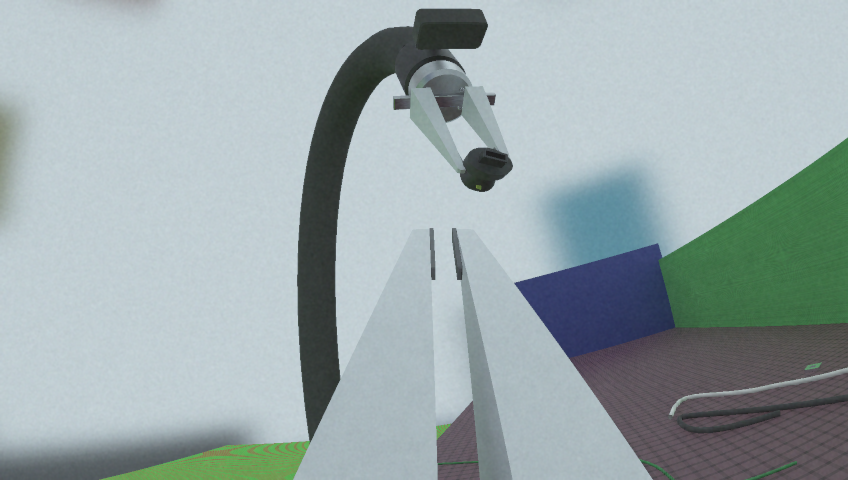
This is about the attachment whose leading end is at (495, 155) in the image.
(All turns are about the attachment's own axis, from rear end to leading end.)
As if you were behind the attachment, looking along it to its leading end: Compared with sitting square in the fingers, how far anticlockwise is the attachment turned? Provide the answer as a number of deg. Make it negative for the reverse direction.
18.4
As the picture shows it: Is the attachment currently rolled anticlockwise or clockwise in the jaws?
Clockwise
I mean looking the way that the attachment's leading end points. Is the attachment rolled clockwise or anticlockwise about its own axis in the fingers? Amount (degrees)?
18.4 degrees anticlockwise
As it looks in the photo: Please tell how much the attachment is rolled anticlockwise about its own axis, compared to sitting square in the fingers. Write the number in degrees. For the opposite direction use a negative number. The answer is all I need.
-18.4
